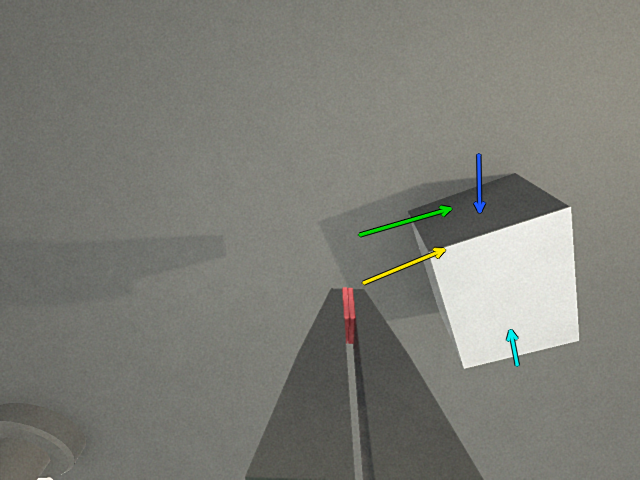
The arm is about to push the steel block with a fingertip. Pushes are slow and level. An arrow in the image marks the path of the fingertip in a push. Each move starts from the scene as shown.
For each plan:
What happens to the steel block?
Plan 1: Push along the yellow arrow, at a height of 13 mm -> It slides, and turns clockwise by about 25° (seen from above).
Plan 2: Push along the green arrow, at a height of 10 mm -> It slides, and turns clockwise by about 30° (seen from above).
